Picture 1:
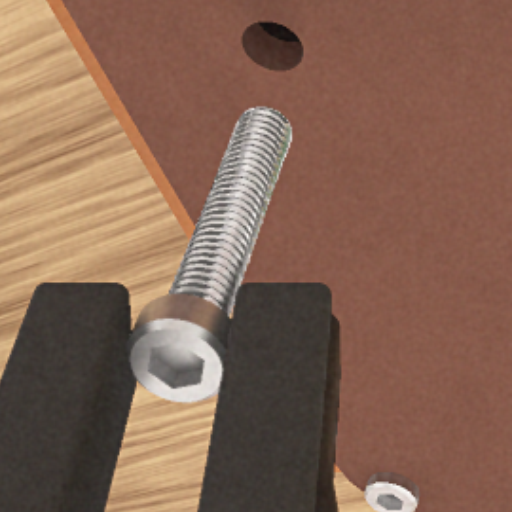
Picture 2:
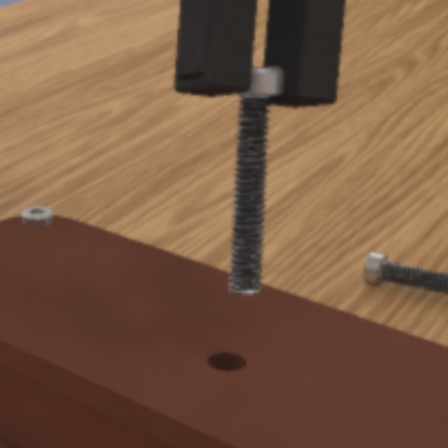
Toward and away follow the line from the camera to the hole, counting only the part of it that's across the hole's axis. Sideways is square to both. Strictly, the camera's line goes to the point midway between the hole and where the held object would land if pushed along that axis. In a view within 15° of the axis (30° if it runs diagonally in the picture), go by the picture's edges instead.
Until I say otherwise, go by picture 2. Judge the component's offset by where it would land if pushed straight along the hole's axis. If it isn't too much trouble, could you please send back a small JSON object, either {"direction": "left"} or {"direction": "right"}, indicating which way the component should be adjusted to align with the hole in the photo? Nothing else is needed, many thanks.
{"direction": "left"}
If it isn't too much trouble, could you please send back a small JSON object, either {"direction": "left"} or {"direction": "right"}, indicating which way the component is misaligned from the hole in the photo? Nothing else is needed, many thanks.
{"direction": "right"}
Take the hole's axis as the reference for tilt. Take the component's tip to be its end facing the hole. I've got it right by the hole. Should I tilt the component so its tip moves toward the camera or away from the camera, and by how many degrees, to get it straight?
Tip away from the camera, 12°
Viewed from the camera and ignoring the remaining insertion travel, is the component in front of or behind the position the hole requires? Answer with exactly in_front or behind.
behind
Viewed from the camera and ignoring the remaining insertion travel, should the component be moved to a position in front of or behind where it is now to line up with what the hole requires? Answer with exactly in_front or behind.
in_front
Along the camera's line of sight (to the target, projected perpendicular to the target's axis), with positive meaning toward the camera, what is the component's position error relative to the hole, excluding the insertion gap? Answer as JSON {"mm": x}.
{"mm": -1.7}
